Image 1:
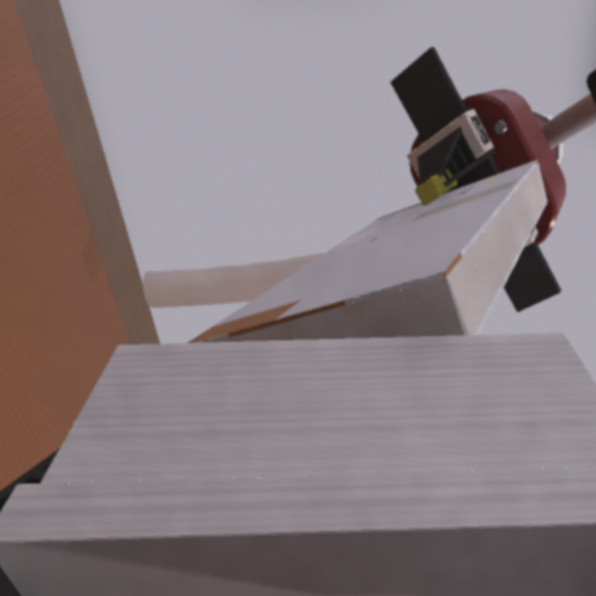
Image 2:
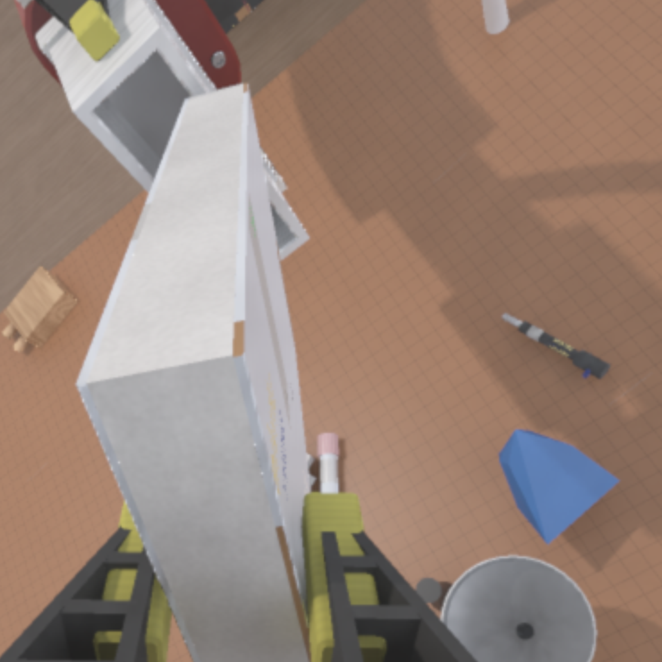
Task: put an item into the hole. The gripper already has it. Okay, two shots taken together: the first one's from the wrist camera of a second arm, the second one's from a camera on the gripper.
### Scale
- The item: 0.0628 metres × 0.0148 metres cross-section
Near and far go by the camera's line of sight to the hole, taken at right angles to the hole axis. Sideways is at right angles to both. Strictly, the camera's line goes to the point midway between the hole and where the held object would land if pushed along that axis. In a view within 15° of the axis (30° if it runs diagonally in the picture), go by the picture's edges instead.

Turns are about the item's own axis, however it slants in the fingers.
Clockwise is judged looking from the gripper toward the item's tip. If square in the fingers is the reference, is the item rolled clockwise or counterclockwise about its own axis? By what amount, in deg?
13° counterclockwise

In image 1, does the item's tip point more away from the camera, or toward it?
toward

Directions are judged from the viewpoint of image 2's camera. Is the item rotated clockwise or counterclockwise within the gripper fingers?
counterclockwise

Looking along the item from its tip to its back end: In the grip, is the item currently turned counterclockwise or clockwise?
clockwise

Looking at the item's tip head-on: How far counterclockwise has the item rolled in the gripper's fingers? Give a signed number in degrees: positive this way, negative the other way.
-13
